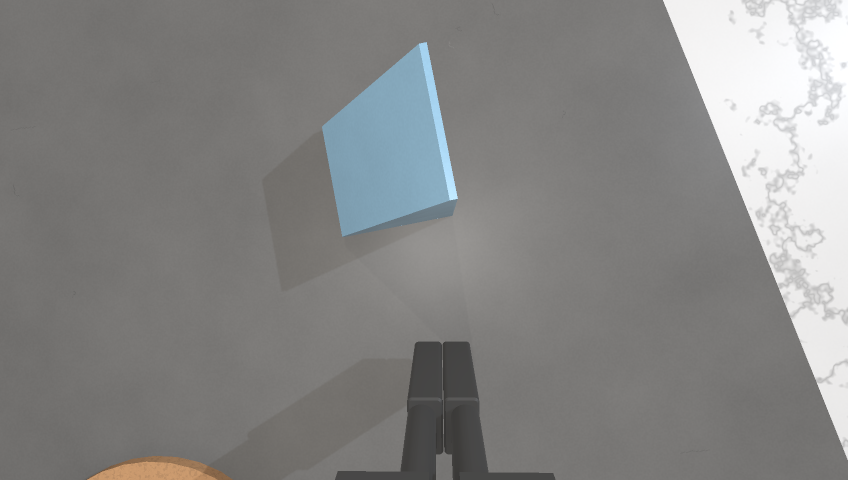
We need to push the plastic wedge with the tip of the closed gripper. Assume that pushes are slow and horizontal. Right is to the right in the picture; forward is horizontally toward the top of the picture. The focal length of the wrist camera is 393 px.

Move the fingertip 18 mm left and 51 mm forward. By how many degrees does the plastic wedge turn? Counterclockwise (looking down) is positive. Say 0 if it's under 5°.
-12
